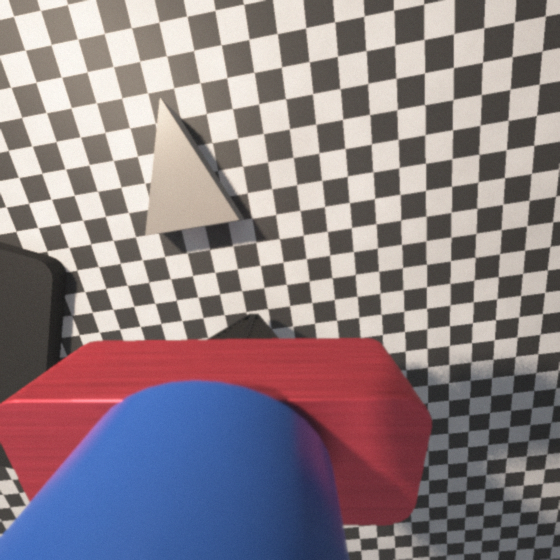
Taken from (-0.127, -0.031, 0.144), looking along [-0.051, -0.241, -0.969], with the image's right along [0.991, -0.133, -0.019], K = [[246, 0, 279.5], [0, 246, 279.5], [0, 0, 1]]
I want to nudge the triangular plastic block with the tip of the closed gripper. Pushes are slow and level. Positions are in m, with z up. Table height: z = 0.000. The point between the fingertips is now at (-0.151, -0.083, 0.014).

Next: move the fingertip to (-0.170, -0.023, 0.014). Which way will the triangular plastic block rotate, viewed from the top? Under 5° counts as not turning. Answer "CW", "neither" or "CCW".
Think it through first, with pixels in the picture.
The push goes from (254, 317) to (200, 214).
In the picture, it goes mostly up.
The center of mass is at (188, 189).
The push's line passes through the center of mass.
Pushing up, through the center of mass, slides it with almost no turn.
Answer: neither

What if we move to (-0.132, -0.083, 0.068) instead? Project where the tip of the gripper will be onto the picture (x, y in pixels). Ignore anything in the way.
(288, 371)

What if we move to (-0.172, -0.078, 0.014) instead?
(216, 313)
